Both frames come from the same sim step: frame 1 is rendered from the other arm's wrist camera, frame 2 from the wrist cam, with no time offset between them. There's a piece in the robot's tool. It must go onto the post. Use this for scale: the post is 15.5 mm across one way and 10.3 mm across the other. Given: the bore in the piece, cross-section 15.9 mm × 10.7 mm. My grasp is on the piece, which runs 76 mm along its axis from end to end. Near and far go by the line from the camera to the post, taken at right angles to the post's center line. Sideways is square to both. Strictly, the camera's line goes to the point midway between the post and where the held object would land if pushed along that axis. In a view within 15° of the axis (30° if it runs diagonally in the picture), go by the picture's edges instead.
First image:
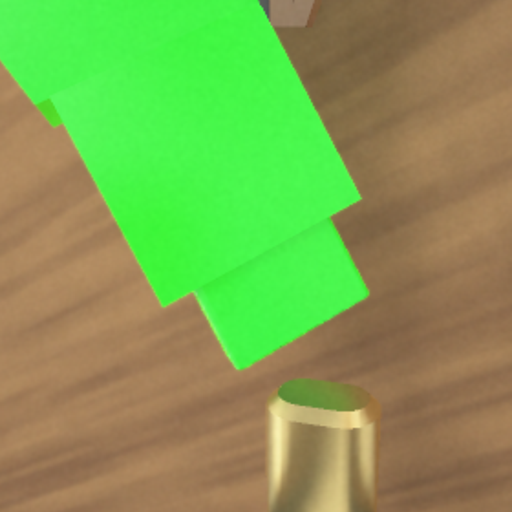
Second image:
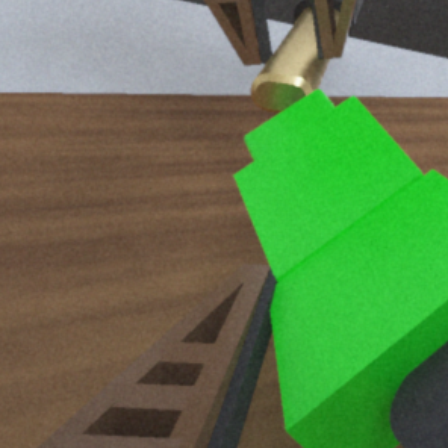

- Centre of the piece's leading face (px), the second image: [295, 133]
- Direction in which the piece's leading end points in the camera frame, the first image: [0.46, 0.88, 0.05]

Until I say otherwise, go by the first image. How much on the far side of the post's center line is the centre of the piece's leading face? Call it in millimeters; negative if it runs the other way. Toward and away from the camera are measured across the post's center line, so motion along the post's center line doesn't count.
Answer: 7

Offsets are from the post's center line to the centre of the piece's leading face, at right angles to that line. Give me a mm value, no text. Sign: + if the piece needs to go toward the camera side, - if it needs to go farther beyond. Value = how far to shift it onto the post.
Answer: 7

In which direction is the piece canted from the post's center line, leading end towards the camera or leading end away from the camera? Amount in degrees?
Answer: 11 degrees towards

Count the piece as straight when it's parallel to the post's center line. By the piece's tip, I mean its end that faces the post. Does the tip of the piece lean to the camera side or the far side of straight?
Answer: It leans to the camera side, by 11°.

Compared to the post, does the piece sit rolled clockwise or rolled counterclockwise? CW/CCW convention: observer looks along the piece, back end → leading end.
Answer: Counterclockwise
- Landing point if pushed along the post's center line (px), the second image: [301, 120]
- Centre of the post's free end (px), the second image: [280, 96]
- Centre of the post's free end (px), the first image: [323, 394]
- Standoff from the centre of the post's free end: 7 mm
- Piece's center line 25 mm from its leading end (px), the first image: [212, 169]

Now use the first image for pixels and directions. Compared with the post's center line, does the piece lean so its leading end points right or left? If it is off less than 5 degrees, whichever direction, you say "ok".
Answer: Right
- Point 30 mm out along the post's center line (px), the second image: [244, 160]
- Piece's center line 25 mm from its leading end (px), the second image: [336, 198]

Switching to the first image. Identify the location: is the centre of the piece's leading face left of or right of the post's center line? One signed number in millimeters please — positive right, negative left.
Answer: -4

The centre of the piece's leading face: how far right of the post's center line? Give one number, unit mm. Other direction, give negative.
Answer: -4
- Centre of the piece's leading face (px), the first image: [295, 326]
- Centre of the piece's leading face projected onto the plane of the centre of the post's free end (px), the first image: [295, 369]
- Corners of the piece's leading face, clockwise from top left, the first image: [226, 355], [342, 288], [372, 294], [238, 372]

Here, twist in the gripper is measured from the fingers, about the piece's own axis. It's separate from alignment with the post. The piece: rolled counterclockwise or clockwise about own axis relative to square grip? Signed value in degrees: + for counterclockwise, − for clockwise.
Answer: 23
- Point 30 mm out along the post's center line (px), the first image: [328, 175]

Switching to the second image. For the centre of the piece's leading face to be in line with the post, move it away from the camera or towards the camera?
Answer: Towards

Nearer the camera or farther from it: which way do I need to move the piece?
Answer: Nearer the camera.
